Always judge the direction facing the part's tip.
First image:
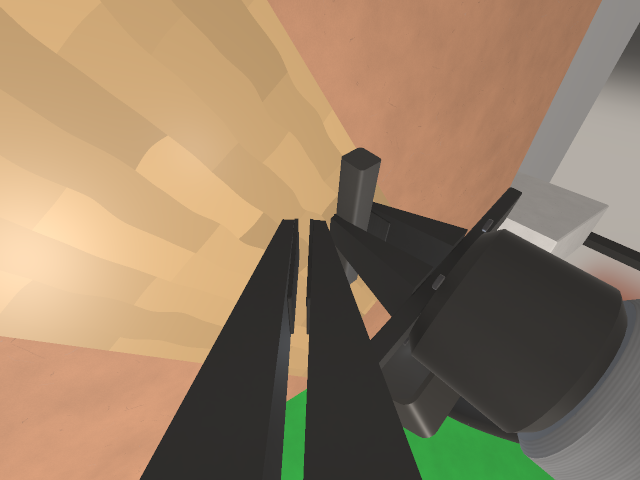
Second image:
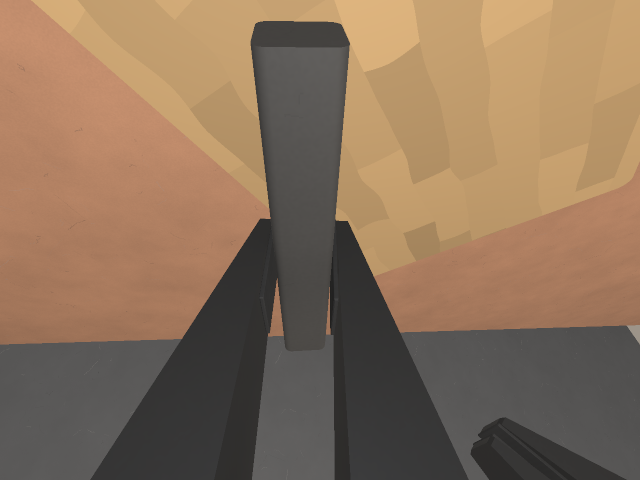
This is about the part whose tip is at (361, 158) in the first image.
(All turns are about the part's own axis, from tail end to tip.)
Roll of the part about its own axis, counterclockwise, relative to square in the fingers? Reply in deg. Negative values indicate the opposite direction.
-5
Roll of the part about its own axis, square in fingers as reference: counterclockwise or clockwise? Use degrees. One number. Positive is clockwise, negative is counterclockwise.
5
